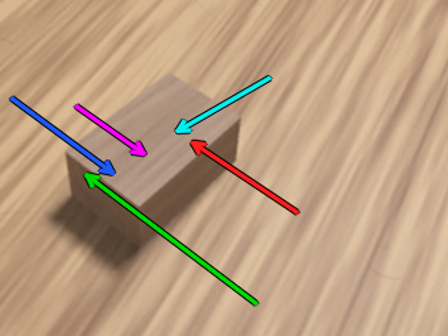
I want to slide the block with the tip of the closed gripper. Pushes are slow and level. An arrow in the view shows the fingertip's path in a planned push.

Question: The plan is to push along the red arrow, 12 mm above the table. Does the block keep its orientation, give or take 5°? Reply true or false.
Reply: false

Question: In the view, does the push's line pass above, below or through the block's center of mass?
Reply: Above it

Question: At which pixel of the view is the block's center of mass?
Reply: (155, 156)

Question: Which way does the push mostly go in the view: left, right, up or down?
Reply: left

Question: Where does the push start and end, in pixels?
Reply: From (296, 212) to (192, 142)
